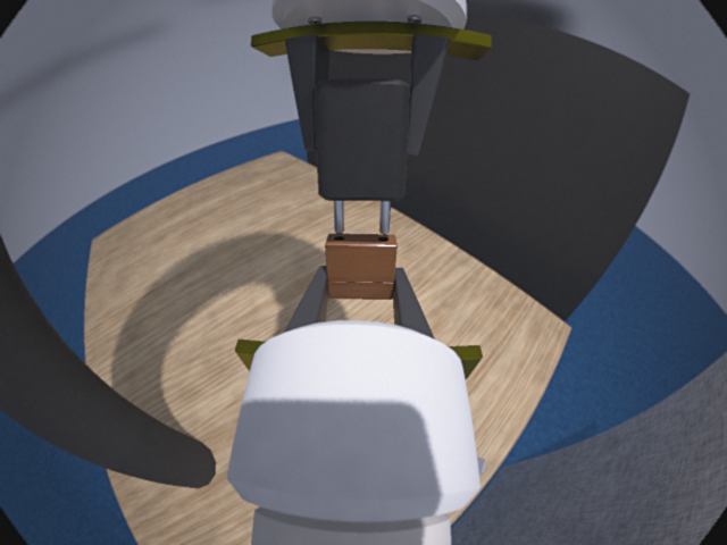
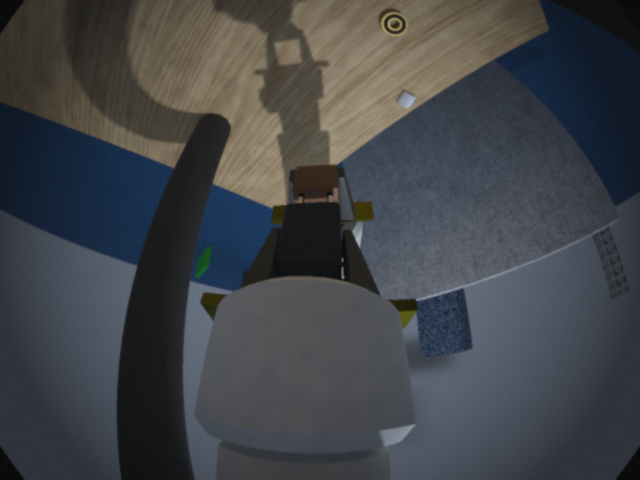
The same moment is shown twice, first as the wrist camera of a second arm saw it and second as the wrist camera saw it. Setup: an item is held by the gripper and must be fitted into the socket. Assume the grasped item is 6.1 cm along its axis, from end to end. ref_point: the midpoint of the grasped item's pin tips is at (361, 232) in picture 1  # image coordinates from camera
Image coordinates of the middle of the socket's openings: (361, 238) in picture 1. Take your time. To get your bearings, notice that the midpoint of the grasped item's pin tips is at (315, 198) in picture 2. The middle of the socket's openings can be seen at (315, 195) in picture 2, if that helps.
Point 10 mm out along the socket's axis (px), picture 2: (314, 205)
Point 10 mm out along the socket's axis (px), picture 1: (361, 217)
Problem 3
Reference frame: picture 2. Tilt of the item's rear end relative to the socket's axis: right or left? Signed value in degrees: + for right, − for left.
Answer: 0
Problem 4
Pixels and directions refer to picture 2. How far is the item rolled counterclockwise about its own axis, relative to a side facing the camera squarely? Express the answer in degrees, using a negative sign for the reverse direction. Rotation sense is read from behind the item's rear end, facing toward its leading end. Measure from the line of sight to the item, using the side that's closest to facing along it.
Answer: 9
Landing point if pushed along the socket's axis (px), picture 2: (315, 195)
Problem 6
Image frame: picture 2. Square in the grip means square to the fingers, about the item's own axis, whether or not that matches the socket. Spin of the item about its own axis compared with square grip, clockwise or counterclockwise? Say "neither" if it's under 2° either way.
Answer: Counterclockwise
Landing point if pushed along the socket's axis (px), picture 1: (361, 238)
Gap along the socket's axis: 3.1 mm
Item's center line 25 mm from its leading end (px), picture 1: (362, 174)
